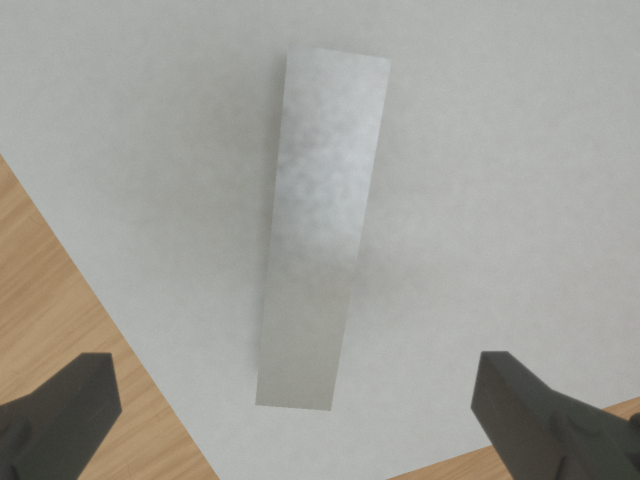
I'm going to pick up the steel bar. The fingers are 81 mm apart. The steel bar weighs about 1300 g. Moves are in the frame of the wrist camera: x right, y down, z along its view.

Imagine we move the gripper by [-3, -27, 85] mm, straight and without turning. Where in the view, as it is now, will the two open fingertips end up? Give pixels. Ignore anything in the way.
[216, 250] and [388, 251]

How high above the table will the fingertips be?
16 mm

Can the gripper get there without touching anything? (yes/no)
yes

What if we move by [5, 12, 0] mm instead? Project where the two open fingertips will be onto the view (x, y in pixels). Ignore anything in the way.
[141, 435] and [498, 430]

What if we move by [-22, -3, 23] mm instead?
[88, 338] and [368, 337]

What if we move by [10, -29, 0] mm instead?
[164, 253] and [520, 256]

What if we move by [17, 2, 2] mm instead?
[196, 388] and [540, 385]

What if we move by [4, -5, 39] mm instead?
[197, 319] and [436, 319]

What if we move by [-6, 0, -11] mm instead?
[47, 408] and [468, 404]

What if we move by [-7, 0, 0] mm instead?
[84, 383] and [444, 381]
